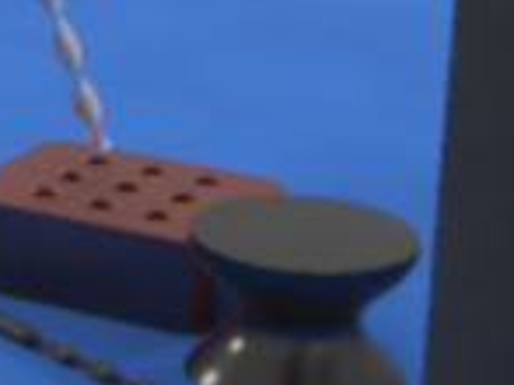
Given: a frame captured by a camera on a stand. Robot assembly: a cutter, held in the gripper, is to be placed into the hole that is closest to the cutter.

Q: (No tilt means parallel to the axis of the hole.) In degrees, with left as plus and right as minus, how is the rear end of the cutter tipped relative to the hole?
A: +19.8°
